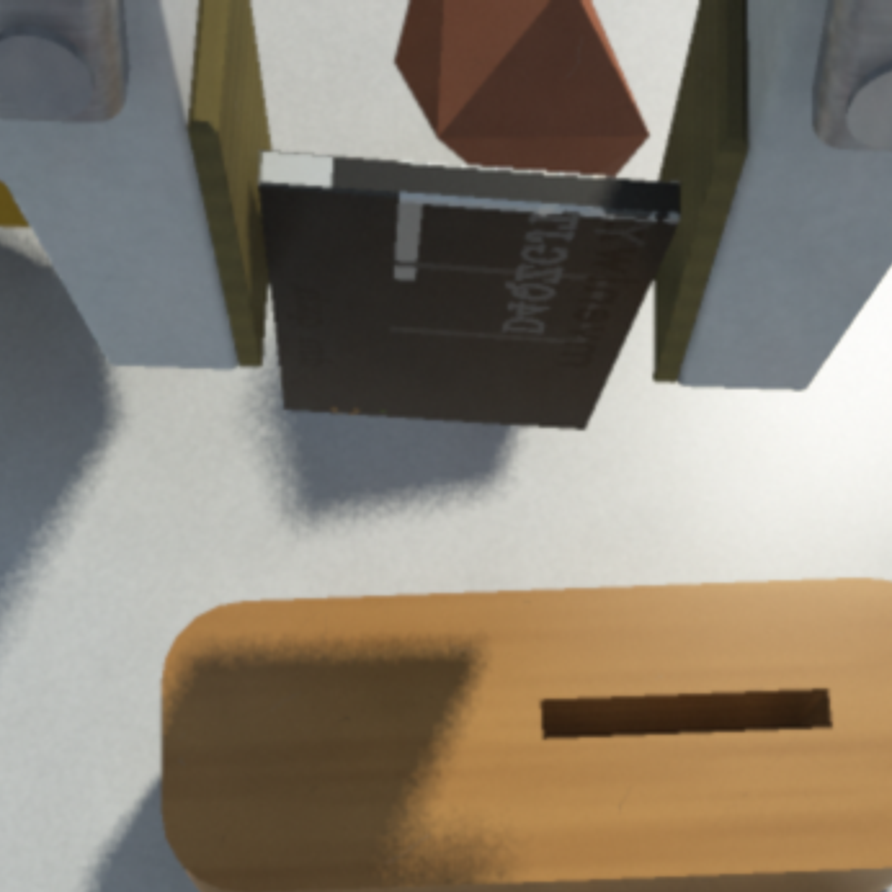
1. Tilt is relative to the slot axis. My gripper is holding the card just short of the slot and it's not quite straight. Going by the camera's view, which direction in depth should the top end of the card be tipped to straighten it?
Away from the camera
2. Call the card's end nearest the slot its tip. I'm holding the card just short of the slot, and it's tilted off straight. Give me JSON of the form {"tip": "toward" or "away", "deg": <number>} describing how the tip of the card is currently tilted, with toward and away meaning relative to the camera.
{"tip": "away", "deg": 9}
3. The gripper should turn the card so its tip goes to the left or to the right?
So the tip goes to the right.
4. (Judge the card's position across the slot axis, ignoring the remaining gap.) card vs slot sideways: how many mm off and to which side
26 mm, left
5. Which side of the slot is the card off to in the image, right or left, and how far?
Left, 26 mm
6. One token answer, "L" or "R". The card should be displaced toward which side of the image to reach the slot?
R
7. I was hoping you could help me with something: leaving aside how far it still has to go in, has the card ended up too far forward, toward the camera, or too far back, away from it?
back
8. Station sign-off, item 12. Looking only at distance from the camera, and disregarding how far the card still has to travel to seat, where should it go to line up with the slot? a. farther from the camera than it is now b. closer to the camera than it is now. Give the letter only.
b
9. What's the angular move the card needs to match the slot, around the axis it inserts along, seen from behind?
5 degrees counterclockwise
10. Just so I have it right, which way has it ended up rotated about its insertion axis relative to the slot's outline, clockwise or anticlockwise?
Clockwise
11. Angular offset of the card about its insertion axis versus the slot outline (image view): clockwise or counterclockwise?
clockwise
